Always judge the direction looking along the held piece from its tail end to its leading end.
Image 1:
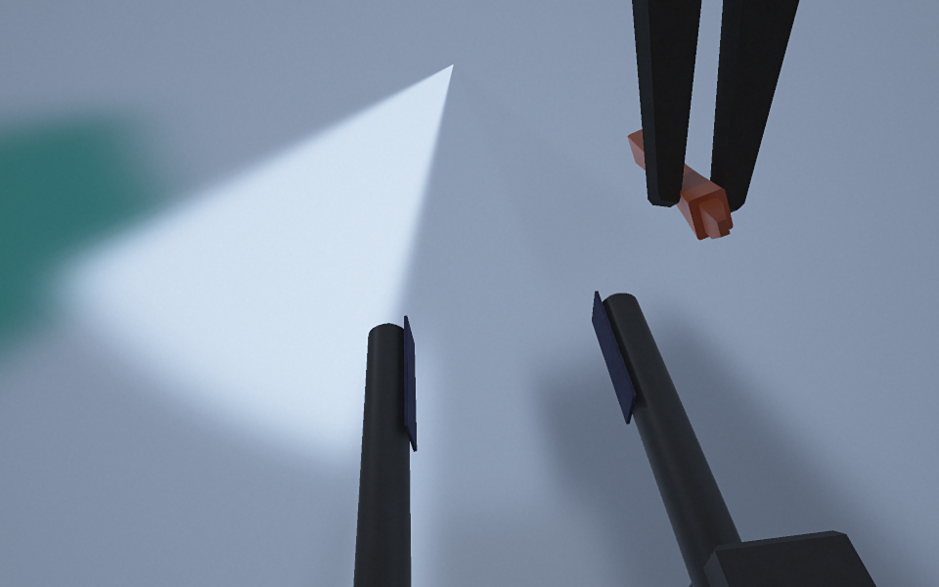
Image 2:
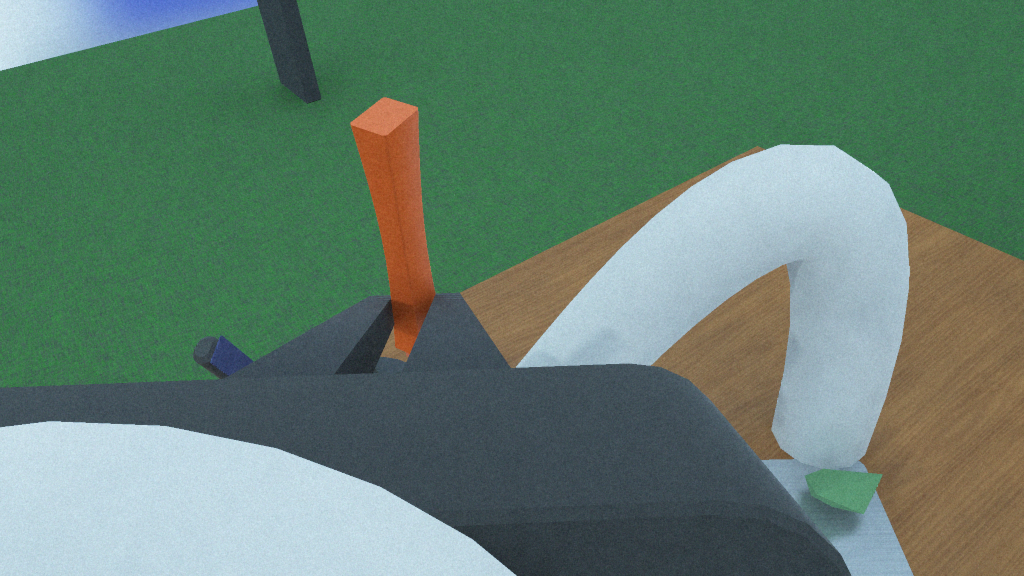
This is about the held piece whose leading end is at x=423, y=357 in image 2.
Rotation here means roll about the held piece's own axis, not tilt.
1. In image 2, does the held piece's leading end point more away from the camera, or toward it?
away
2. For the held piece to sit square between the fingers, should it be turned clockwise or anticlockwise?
anticlockwise
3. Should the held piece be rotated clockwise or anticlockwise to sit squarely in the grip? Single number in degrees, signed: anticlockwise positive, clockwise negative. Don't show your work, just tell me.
31.4
